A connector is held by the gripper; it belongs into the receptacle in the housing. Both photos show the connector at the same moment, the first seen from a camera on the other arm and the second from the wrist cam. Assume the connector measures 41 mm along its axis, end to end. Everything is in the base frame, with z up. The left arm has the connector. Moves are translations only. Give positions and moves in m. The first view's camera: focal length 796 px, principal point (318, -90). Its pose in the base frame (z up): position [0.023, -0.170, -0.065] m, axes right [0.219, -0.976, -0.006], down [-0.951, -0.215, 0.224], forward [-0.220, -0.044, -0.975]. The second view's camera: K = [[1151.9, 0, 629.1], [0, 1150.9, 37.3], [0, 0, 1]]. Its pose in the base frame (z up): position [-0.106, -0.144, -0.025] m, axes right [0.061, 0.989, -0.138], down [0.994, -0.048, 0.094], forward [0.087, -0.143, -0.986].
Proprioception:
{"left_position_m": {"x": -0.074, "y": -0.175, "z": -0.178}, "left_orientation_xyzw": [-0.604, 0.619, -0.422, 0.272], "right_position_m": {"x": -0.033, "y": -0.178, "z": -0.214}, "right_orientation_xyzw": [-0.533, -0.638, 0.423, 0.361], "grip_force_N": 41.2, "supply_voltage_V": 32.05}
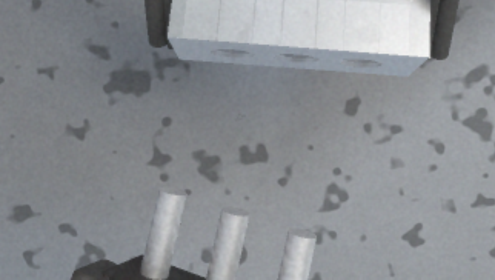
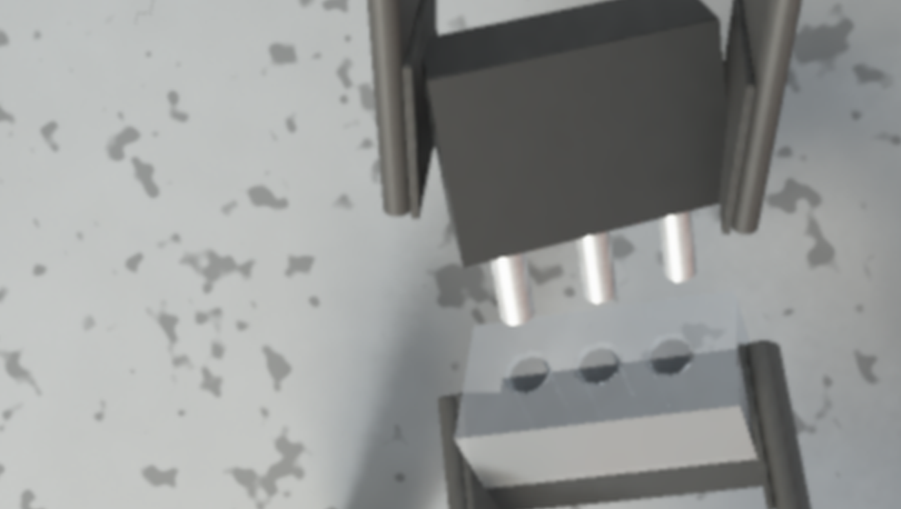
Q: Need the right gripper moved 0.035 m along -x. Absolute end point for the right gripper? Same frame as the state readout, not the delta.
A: {"x": -0.068, "y": -0.178, "z": -0.214}

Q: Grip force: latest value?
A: 41.2 N
